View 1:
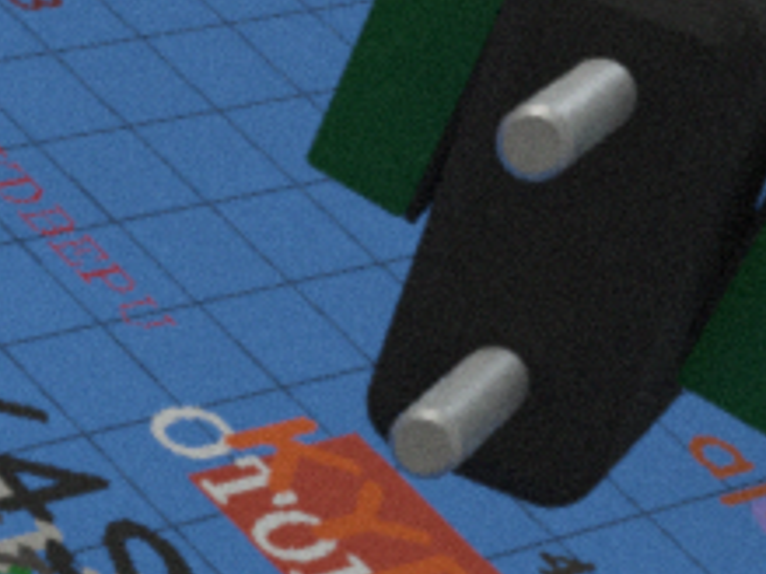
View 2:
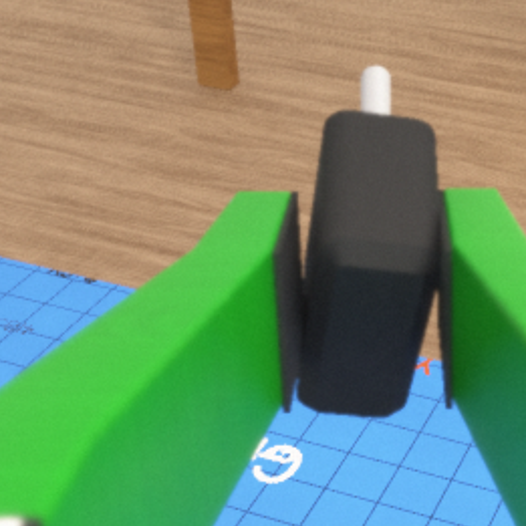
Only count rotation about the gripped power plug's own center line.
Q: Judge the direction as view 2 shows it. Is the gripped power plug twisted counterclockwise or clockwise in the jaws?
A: Clockwise
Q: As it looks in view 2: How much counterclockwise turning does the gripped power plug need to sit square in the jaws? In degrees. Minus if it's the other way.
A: 10
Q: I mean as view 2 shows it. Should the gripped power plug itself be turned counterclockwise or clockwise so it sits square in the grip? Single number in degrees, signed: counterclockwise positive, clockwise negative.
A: 10
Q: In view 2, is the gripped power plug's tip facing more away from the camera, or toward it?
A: Away
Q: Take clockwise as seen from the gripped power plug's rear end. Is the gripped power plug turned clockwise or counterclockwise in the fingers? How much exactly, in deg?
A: 10 degrees clockwise
